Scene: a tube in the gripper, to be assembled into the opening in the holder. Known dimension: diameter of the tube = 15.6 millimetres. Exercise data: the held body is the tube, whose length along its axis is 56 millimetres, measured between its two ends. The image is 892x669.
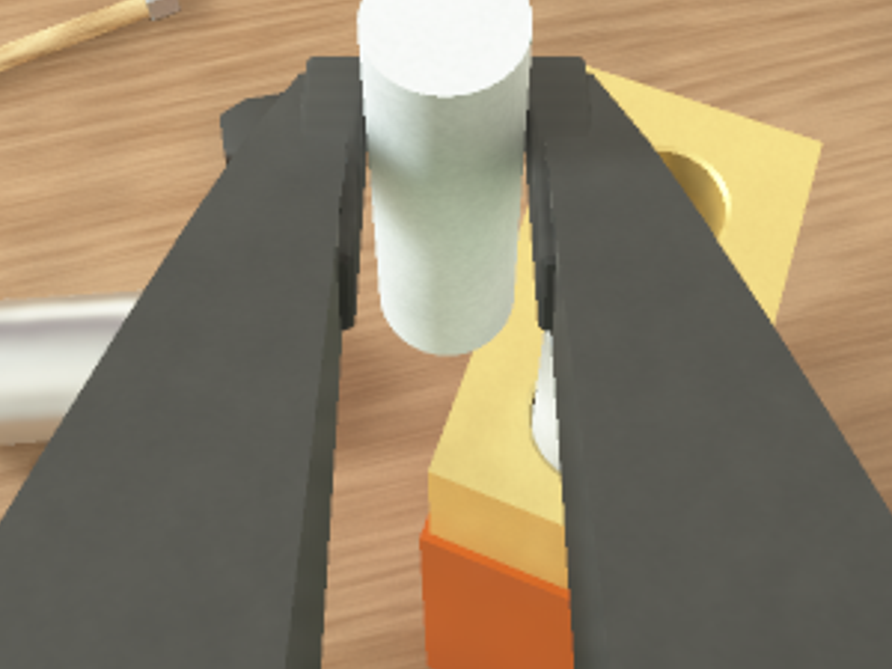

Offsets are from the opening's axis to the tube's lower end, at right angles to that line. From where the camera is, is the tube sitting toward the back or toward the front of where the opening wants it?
front
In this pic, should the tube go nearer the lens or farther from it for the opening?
Farther
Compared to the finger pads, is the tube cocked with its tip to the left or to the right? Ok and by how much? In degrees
0°
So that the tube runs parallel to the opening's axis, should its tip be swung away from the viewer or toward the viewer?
Away
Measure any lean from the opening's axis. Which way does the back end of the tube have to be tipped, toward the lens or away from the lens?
Toward the lens
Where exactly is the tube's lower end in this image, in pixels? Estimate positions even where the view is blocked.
(447, 294)
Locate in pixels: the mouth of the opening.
(665, 203)
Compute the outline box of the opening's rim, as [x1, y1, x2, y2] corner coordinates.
[605, 149, 725, 260]
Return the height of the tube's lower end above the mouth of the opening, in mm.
22
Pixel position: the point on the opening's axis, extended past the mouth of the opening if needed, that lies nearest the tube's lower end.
(685, 124)
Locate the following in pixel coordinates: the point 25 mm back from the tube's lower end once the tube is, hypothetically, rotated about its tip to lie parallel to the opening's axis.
(446, 200)
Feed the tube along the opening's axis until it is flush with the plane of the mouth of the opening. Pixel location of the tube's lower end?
(447, 363)
